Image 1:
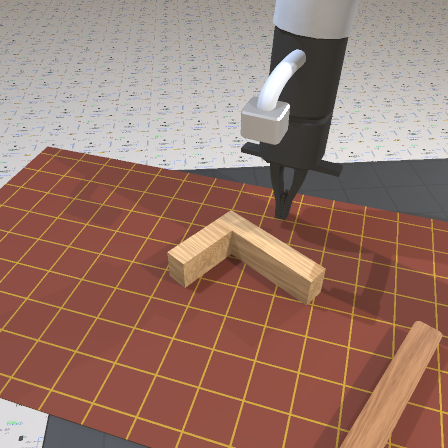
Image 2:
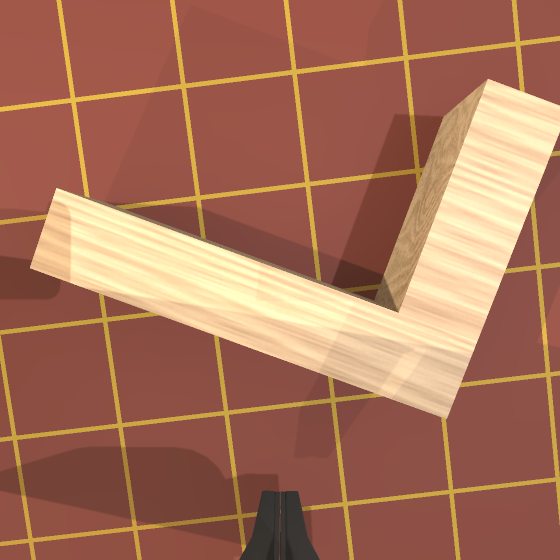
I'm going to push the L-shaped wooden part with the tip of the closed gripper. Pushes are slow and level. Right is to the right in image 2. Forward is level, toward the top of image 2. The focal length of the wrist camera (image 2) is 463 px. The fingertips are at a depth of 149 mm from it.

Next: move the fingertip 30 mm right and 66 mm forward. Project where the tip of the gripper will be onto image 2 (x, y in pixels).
[376, 308]

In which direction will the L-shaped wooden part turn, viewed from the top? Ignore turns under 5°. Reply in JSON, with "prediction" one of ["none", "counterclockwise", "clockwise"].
{"prediction": "counterclockwise"}
